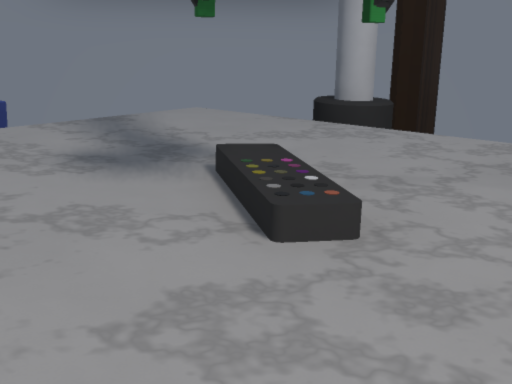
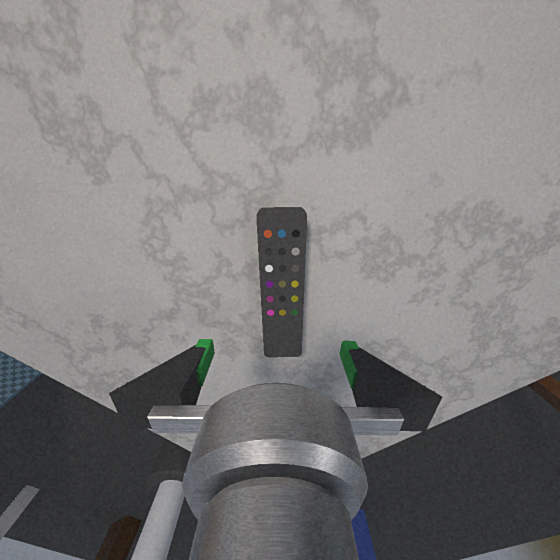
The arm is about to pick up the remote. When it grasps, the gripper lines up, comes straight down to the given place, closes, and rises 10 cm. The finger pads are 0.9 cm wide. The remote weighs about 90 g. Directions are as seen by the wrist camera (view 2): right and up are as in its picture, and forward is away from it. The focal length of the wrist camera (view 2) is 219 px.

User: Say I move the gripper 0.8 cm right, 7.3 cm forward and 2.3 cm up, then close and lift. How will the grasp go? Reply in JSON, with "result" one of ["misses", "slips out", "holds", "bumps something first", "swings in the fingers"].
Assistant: {"result": "misses"}

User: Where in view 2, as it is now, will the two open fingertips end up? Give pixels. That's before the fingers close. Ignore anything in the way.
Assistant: [245, 299] and [327, 300]

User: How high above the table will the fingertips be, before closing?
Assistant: 1.9 cm

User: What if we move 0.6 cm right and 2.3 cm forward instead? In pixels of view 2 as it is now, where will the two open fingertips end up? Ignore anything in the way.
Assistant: [231, 336] and [339, 338]

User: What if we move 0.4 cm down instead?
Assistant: [214, 353] and [340, 354]

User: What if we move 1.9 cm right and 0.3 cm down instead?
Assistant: [244, 350] and [370, 352]

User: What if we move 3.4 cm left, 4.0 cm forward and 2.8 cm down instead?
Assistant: [187, 365] and [285, 366]

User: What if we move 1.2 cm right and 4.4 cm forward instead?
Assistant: [244, 329] and [339, 330]

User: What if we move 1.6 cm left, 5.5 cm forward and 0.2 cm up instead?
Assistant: [214, 325] and [304, 326]

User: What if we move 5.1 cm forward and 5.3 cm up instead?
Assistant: [231, 267] and [324, 268]
